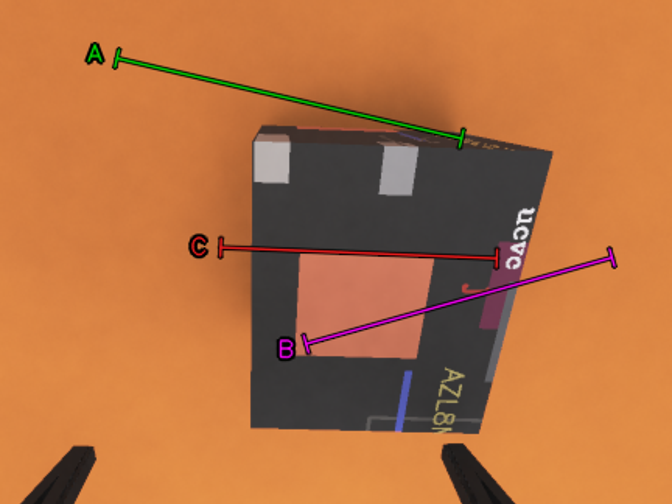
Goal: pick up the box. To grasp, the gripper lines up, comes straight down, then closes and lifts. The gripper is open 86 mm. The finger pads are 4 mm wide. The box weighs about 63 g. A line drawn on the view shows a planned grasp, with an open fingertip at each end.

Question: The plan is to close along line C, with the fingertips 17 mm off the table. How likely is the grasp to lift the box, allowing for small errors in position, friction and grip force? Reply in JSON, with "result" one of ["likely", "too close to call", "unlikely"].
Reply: {"result": "likely"}
